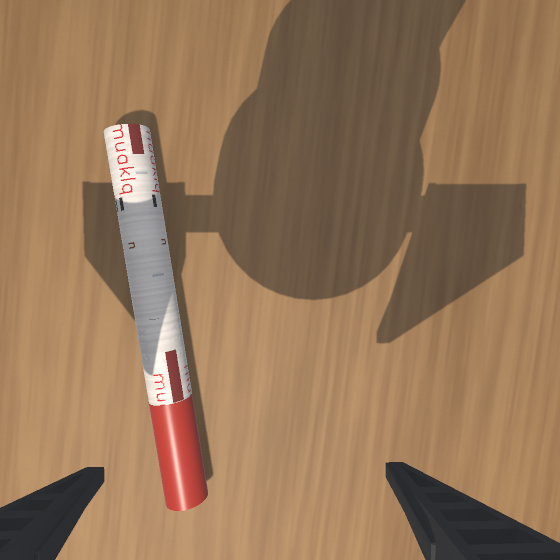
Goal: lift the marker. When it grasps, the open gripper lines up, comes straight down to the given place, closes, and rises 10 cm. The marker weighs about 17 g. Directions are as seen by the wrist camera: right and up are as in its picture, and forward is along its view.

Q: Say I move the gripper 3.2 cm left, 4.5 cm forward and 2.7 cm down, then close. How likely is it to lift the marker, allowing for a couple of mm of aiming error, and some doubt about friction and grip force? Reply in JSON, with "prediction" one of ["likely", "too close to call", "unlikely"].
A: {"prediction": "likely"}

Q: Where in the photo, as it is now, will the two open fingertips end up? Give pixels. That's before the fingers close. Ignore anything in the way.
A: [70, 488] and [274, 485]

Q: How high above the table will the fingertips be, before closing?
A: 0.8 cm
